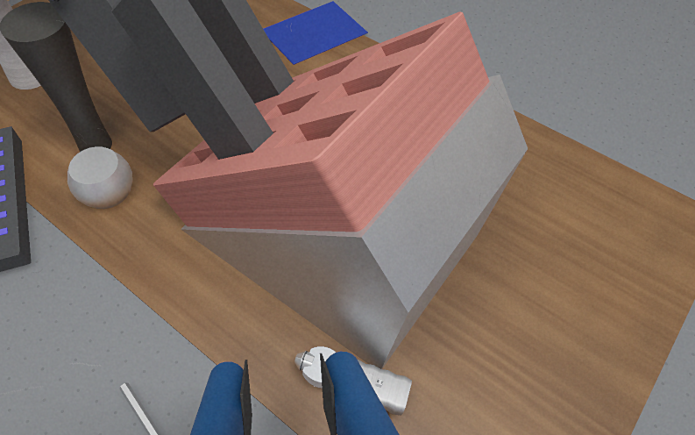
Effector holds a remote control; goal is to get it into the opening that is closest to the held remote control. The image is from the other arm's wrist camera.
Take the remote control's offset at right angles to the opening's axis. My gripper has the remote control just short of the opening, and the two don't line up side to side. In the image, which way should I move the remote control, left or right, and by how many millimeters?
Left, 3.5 mm
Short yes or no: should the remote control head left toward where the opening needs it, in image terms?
Yes
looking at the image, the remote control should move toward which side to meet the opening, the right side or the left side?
the left side
